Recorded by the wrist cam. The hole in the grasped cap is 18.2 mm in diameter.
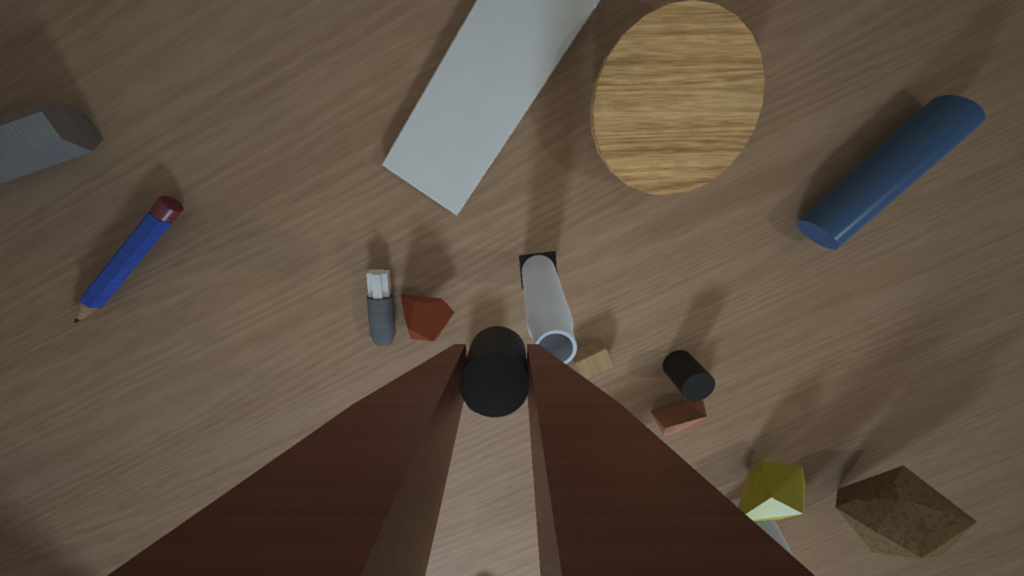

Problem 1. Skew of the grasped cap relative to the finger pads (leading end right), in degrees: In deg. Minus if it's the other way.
0

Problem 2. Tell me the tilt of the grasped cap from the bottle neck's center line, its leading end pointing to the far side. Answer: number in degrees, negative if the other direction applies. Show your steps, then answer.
If it were straight, the grasped cap would be seen about 32° from end-on
It's seen about 21° from end-on
Its tail end leans 32 - 21 = 11° to the near side, so its leading end points to the far side
Final answer: +11

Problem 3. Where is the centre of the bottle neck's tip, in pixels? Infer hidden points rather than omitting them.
(555, 348)

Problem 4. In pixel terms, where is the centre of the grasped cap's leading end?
(497, 353)

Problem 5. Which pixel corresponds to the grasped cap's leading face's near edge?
(494, 325)

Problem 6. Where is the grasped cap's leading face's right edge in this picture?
(525, 350)

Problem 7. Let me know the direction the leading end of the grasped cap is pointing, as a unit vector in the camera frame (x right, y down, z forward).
[0.00, -0.19, 0.98]

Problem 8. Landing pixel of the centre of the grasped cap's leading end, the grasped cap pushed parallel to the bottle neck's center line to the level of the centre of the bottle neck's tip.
(497, 349)
